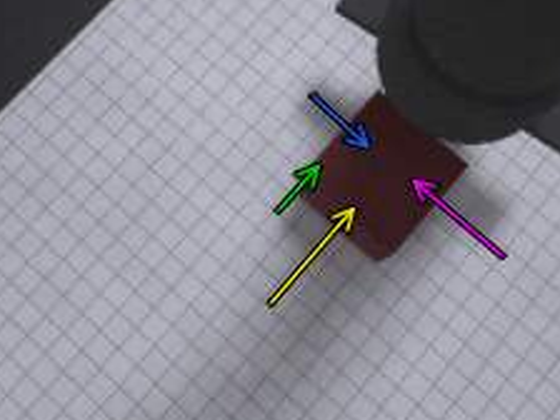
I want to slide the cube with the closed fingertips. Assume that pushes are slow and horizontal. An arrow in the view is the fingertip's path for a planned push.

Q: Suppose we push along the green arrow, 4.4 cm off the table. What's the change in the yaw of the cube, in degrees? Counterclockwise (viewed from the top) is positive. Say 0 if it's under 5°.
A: -14
